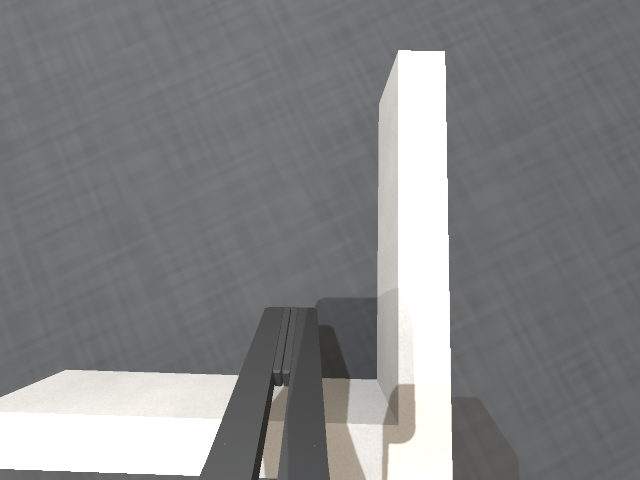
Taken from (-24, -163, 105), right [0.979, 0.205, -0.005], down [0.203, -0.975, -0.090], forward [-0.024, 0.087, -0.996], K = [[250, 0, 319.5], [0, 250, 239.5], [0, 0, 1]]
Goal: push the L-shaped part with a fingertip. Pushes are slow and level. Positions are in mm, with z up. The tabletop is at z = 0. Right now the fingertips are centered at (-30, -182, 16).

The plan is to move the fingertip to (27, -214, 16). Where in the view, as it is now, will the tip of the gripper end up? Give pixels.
(438, 446)

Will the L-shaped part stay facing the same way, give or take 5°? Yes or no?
Yes

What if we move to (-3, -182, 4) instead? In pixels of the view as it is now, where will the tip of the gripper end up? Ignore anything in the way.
(364, 322)
